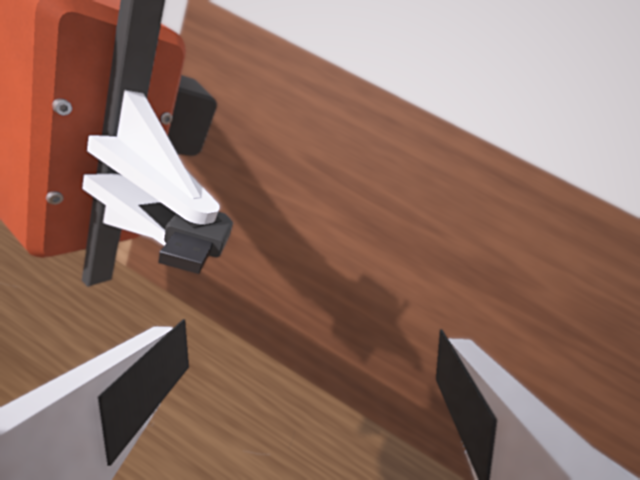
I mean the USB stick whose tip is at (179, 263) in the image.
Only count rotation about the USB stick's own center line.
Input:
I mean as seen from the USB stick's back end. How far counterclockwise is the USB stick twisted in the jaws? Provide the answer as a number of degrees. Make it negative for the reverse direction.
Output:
-5
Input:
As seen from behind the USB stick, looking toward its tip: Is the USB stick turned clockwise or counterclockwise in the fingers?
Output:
clockwise
